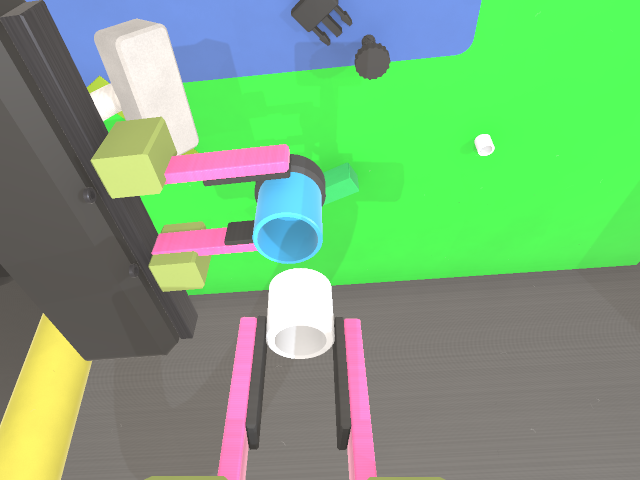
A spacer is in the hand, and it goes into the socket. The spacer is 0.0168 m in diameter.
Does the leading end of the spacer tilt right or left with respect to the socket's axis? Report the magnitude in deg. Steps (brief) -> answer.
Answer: Leading end at (300, 289)
10 mm back along its center line: (300, 319)
If it were straight, that would be at (299, 319)
The difference has a component of 0.7 px right
At about 3.96 px/mm, that's 0.7 / 3.96 = 0.2 mm
Its back end leans asin(0.2 / 10) = 1° that way, so its leading end points left
Final answer: left, 1°

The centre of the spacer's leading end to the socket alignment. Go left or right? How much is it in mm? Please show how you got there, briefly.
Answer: Leading end at (300, 289), socket at (287, 240)
Gap along the axis ≈ 20.9 mm
Pushed straight in, it lands at (301, 237)
Its miss has a component of 13.6 px right
Scale that way ≈ 3.29 px/mm
Offset = 13.6 / 3.29 = 4.1 mm
Final answer: left, 4.1 mm

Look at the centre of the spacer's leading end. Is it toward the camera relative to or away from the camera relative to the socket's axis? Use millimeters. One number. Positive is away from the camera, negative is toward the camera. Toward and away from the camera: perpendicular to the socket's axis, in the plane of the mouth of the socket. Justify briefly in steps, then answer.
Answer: Leading end at (300, 289), socket at (287, 240)
Gap along the axis ≈ 20.9 mm
Pushed straight in, it lands at (301, 237)
Its miss has a component of 3.9 px toward the camera
Scale that way ≈ 2.4 px/mm
Offset = 3.9 / 2.4 = 1.6 mm
Final answer: -1.6

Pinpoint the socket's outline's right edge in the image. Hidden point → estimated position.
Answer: (318, 241)

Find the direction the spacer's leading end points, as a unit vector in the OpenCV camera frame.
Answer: [-0.03, -0.68, 0.73]
